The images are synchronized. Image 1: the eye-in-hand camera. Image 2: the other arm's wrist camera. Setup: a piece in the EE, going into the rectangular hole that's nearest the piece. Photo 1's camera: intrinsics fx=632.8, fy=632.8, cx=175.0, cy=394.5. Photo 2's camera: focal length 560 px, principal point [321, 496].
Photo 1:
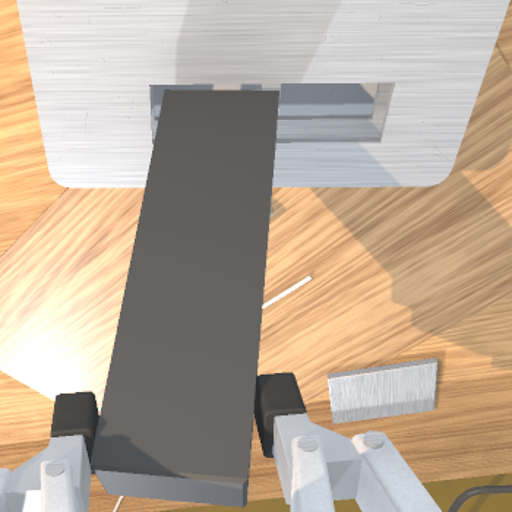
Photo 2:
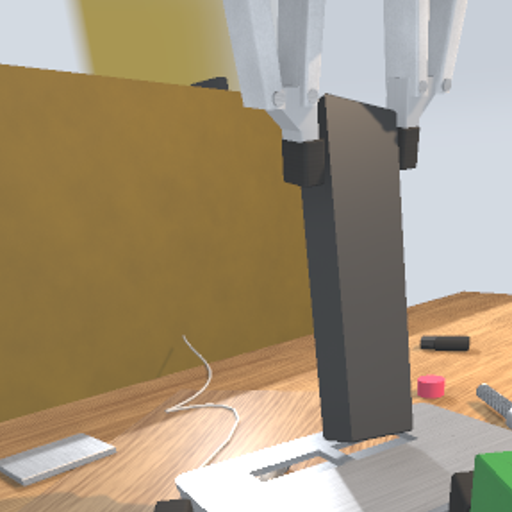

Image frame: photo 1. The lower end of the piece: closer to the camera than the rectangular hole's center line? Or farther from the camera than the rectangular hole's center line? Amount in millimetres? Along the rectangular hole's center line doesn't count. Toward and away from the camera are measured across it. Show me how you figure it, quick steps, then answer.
Photo 1: tip at [222, 114], rectangular hole at [205, 115]
Photo 2: tip at [369, 436], rectangular hole at [374, 442]
Let g be the gap along the axis, d the offset away from photo 1's camera, and s the offset to the right in photo 1
s ≈ 6.1 mm
In photo 1 it looks 0.1 mm out along the axis: 0.44 g + 0.9 d - 0.02 s = 0.1
In photo 2 it looks 3.0 mm out along the axis: 0.92 g + 0.28 d - 0.26 s = 3.0
Solving: g = 5.8 mm, d = -2.6 mm
Final answer: Closer, 2.6 mm

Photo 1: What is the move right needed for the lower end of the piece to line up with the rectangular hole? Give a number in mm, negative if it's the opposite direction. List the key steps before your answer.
Tip at [222, 114], rectangular hole at [205, 115]
Gap along the axis ≈ 5.7 mm
Pushed straight in, it lands at [221, 106]
Its miss has a component of 17.1 px right
Scale that way ≈ 2.81 px/mm
Offset = 17.1 / 2.81 = 6.1 mm
Final answer: -6.1

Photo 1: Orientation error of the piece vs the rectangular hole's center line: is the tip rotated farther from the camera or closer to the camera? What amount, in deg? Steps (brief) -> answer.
If it were straight, the piece would be seen about 26° from end-on
It's seen about 40° from end-on
Its tail end leans 40 - 26 = 14° farther from the camera, so its tip points closer to the camera
Final answer: Closer, 14°

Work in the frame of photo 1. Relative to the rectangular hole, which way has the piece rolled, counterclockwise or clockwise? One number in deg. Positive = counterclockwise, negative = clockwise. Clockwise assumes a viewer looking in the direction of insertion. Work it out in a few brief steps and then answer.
Across its tip, its midline runs from [170, 113] to [274, 115]
Matched to the rectangular hole, that would run from [170, 111] to [274, 117]
So it's rolled about 3° counterclockwise
Final answer: +3

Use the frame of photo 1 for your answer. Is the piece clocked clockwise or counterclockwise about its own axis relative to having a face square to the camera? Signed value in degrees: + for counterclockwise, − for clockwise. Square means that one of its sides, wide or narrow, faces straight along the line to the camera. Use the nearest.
+8

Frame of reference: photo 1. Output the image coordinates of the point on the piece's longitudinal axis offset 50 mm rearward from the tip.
[207, 225]

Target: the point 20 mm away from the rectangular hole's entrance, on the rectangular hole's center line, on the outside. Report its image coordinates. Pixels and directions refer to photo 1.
[205, 143]

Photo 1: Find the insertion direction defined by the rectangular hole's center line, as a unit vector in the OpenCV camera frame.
[0.03, -0.77, 0.64]

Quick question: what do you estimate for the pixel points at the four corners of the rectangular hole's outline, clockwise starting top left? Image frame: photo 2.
[329, 446], [390, 426], [419, 438], [357, 459]

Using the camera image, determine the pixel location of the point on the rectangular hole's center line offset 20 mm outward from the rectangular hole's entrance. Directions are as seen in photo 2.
[374, 402]

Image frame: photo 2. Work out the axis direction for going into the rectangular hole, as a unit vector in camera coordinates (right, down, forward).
[0.05, 0.88, 0.47]

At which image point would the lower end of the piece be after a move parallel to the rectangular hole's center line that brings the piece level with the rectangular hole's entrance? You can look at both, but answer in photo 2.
[369, 447]

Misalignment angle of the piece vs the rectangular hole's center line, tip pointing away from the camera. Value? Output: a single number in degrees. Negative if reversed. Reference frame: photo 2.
-14

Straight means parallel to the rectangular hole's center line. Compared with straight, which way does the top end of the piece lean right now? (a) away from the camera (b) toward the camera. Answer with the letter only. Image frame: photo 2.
a
